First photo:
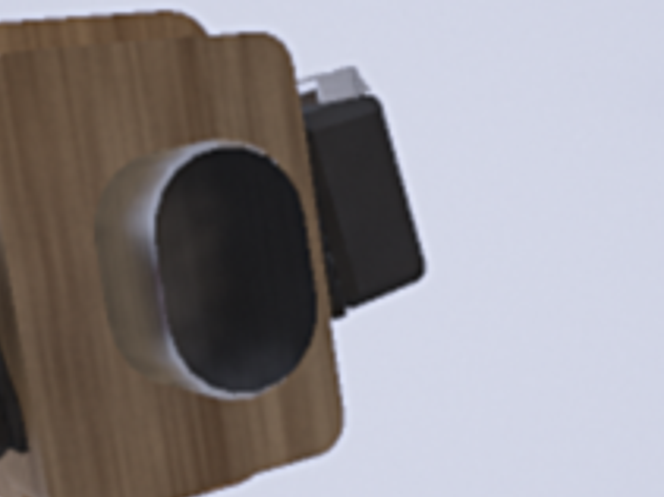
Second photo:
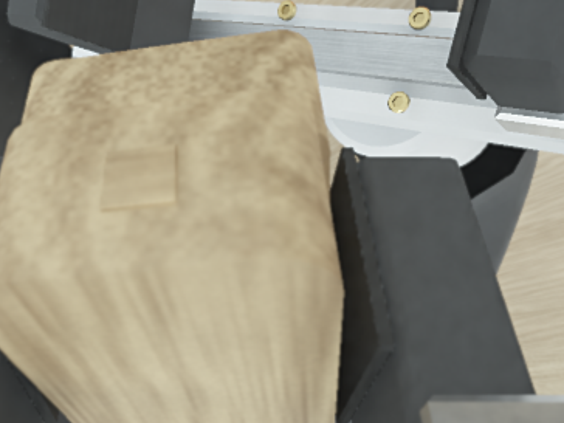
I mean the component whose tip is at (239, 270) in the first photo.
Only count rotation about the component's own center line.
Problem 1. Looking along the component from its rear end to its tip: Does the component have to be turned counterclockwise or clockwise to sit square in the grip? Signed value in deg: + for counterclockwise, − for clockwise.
-9

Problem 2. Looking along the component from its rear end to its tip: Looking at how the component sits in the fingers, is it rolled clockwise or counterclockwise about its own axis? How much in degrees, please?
9 degrees counterclockwise
